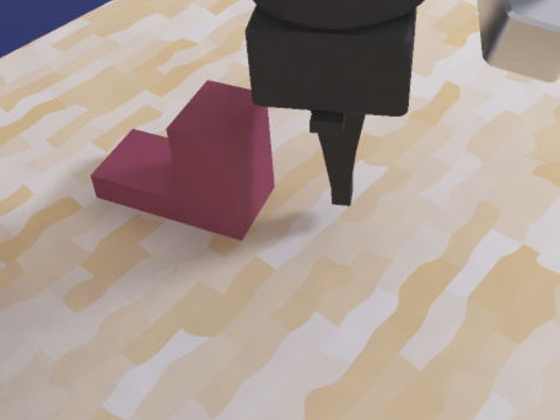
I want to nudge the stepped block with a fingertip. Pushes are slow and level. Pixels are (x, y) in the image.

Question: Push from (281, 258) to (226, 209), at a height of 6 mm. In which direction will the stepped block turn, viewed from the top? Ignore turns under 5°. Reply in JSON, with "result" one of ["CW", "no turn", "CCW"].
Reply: {"result": "no turn"}
